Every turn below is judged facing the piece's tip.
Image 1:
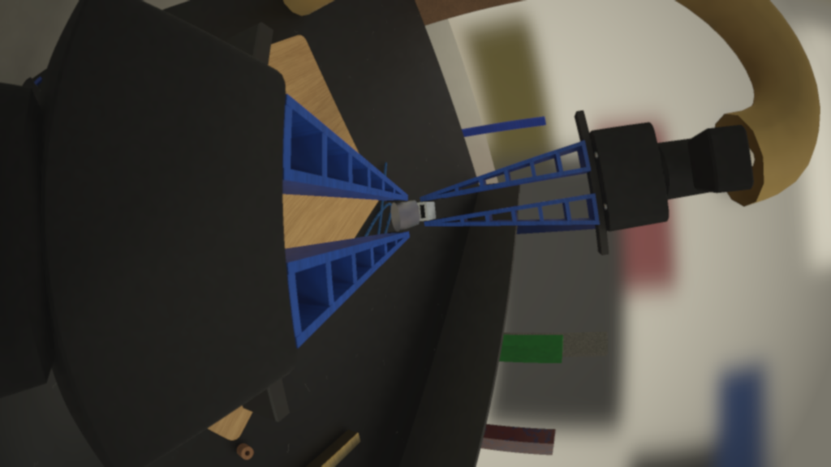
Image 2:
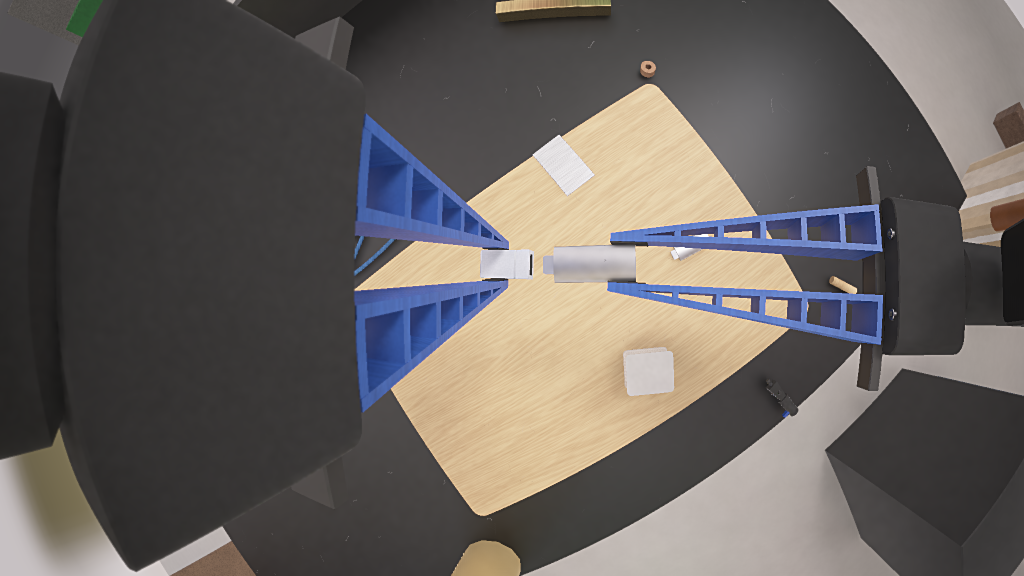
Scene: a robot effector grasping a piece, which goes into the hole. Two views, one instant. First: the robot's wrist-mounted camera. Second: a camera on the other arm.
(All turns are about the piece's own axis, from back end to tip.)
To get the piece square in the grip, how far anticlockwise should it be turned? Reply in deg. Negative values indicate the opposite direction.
4.6
